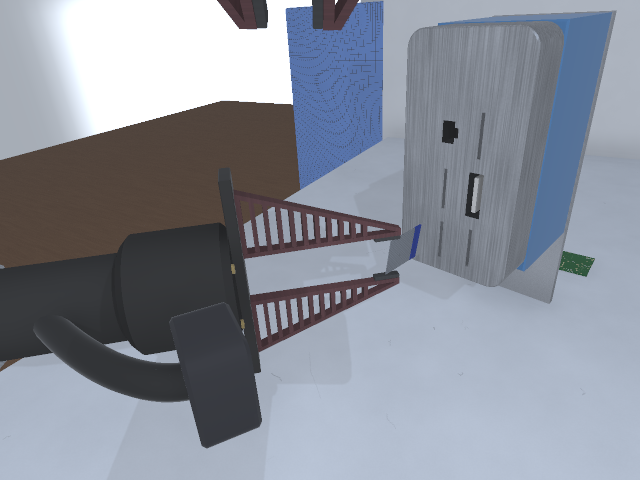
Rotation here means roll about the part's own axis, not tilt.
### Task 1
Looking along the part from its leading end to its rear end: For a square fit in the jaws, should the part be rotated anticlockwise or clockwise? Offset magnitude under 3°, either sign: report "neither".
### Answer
Clockwise
